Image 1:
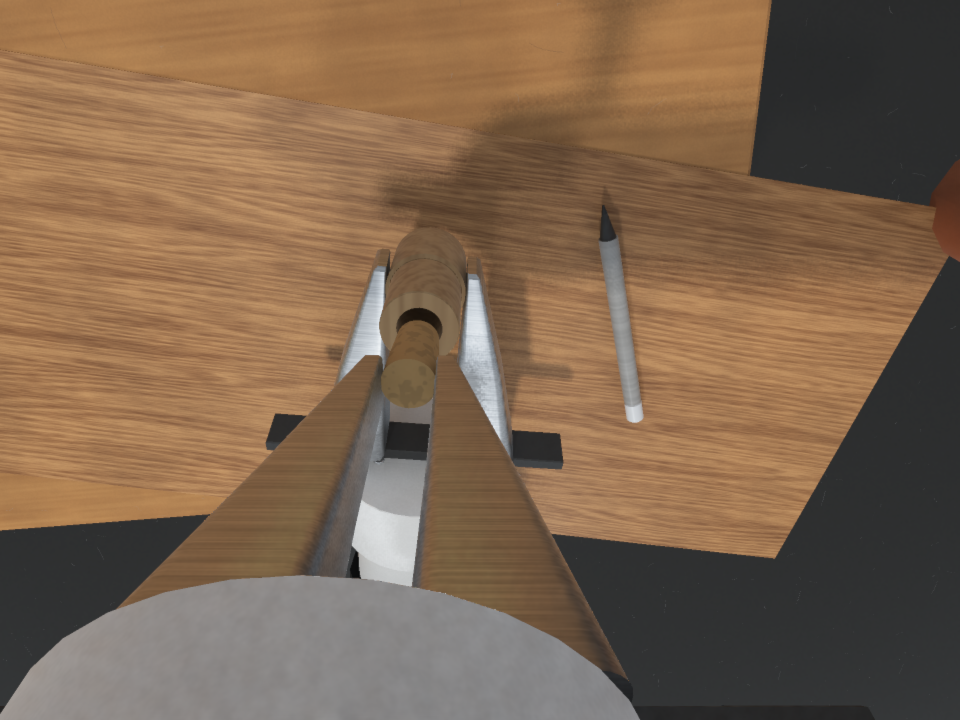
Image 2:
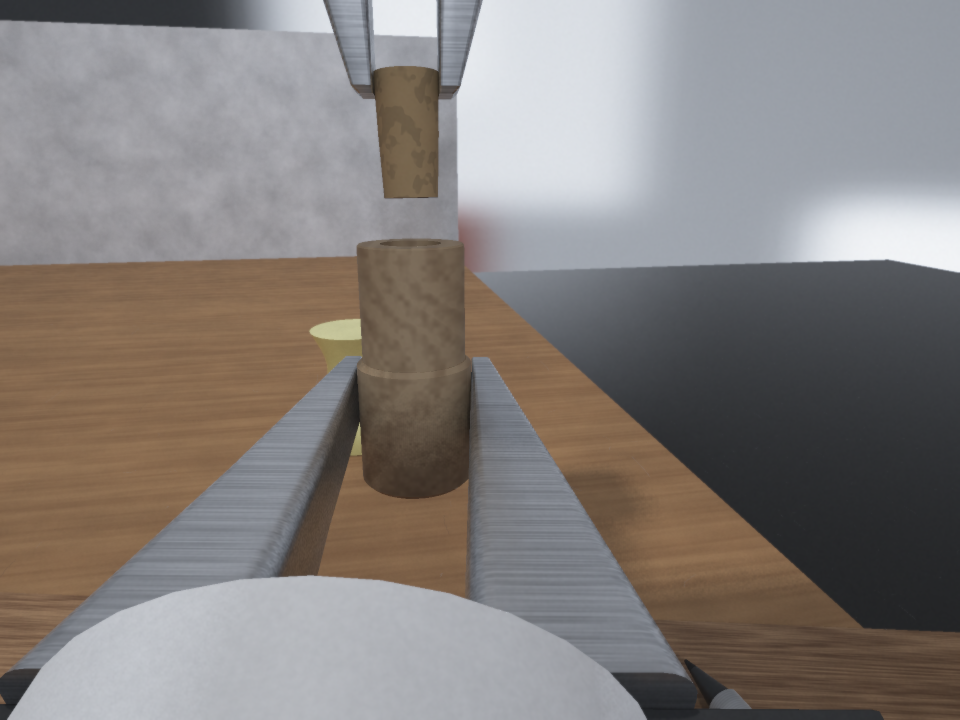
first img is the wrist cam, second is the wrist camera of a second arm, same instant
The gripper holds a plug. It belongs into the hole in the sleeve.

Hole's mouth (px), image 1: (419, 328)
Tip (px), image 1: (418, 339)
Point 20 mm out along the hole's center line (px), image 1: (414, 359)
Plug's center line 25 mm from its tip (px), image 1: (409, 379)
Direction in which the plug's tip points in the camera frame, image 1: [0.00, -0.45, 0.89]
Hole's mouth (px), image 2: (410, 243)
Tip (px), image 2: (411, 197)
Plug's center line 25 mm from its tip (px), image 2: (406, 84)
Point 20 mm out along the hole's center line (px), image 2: (407, 155)
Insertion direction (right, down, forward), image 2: [0.00, 0.96, 0.28]
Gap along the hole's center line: 10.5 mm
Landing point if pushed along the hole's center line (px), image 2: (412, 242)
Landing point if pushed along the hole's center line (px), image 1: (420, 324)

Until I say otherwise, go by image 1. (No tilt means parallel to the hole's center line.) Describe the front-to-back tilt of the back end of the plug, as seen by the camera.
Leaning toward the camera

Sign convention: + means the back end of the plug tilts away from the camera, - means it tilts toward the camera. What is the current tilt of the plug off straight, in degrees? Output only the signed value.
-2

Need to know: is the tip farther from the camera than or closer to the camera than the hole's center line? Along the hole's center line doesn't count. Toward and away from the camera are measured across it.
Closer

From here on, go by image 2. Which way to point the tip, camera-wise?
Away from the camera.
